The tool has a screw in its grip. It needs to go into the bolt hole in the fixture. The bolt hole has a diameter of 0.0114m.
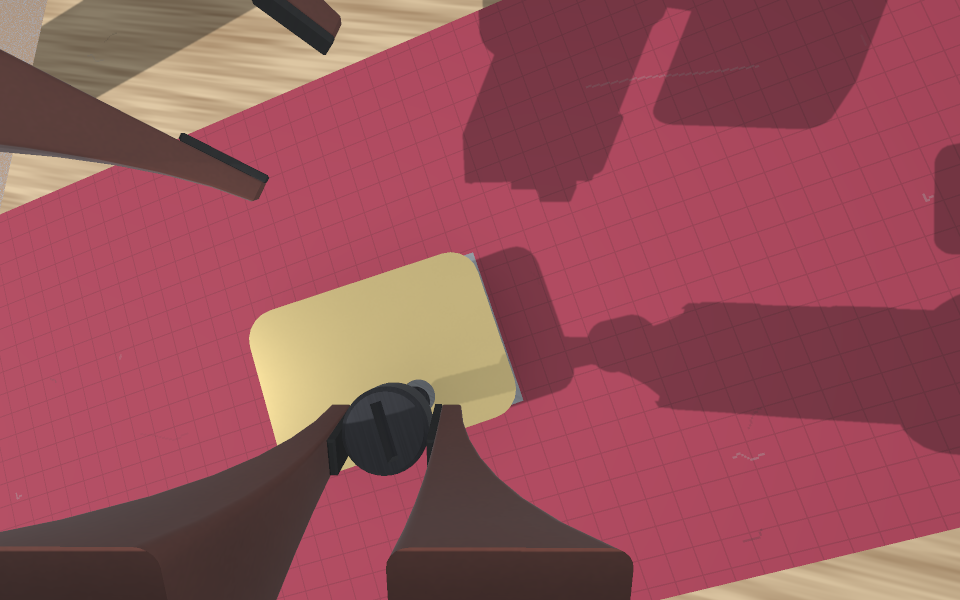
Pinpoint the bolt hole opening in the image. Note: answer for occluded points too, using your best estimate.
[418, 396]
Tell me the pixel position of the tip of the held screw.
[415, 401]
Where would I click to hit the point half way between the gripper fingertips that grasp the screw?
[397, 418]
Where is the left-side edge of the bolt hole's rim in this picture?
[401, 396]
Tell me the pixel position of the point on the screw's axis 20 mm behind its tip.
[402, 414]
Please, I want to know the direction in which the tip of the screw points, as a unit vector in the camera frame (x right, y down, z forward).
[0.00, 0.10, 1.00]
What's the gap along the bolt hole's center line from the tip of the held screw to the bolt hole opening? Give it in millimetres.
Can't tell exactly from nearly end-on: probably 0 to 14 mm. A side view would help.
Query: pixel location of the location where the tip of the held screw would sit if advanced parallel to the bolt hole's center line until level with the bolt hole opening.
[418, 398]
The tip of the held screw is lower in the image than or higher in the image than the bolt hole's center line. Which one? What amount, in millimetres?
0.6 mm lower
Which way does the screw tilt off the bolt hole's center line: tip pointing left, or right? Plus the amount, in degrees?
0°
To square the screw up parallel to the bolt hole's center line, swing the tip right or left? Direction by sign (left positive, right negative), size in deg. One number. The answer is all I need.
0
